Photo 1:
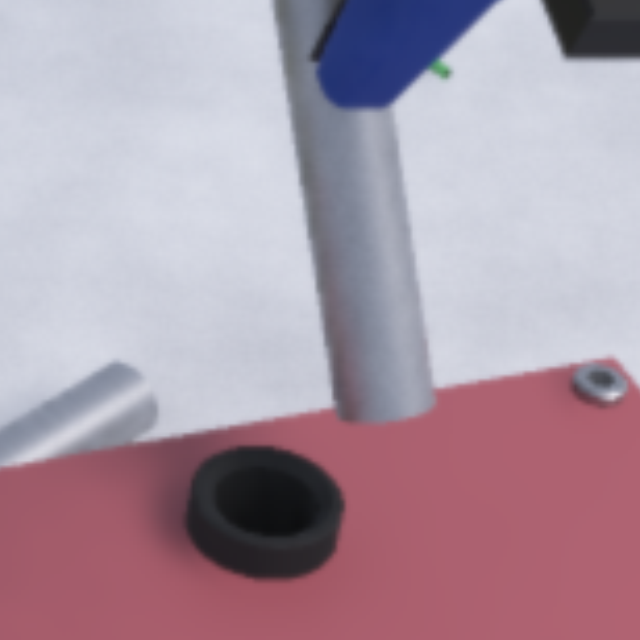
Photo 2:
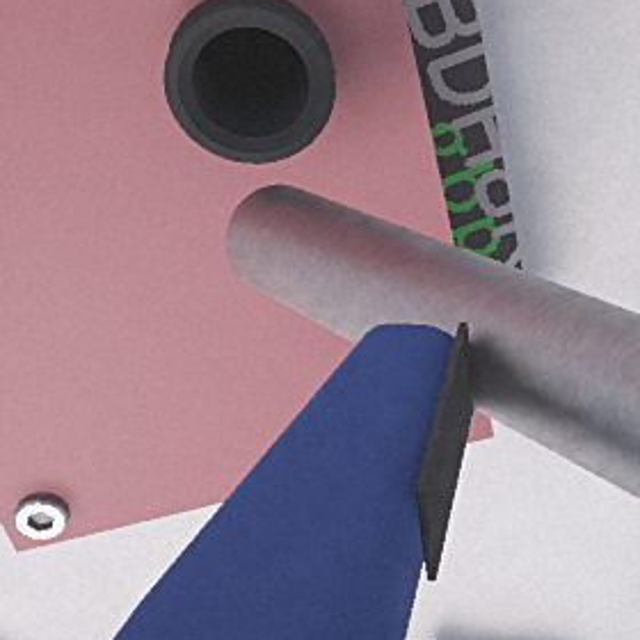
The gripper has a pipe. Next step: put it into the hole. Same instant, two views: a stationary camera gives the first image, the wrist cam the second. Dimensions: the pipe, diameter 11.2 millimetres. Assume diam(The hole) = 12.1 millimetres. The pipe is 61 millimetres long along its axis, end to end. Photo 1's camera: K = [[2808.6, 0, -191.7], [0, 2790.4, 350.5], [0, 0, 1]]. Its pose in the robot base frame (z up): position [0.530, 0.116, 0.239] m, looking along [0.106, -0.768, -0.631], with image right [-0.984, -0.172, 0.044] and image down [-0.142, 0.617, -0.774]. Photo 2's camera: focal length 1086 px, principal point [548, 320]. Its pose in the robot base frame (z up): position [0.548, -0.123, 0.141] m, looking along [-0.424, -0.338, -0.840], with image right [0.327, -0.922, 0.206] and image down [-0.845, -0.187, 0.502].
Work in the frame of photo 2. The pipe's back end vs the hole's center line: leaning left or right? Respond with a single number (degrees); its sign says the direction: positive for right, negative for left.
26
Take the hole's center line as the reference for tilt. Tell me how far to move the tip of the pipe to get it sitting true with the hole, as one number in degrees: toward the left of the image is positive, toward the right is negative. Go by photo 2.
-26°
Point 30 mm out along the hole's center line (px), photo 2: [242, 206]
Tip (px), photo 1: [385, 408]
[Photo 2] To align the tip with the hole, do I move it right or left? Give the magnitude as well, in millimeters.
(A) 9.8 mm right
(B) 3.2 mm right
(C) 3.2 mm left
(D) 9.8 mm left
C
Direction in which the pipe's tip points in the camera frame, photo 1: [0.19, 0.96, 0.22]
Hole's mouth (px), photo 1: [267, 493]
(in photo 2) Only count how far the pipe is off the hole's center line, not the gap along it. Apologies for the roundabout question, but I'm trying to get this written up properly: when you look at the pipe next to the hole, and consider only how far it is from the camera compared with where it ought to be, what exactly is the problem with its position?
It's too far from the camera
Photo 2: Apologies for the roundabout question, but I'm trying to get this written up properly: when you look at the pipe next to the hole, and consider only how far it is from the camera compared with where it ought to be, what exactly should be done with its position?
Move it closer to the camera
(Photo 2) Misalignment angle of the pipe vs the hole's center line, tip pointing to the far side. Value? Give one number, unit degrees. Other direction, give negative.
14
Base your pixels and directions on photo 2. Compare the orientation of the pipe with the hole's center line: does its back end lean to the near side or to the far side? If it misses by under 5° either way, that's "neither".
Near side
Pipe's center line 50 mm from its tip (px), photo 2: [603, 386]
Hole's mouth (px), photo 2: [251, 87]
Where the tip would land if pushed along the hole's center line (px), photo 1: [369, 478]
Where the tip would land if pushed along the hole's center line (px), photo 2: [277, 196]
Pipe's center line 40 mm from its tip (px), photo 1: [333, 61]
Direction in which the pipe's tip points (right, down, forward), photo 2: [-0.63, -0.26, 0.73]
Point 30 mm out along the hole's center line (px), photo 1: [309, 286]
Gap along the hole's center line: 10.6 mm
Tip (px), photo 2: [277, 238]
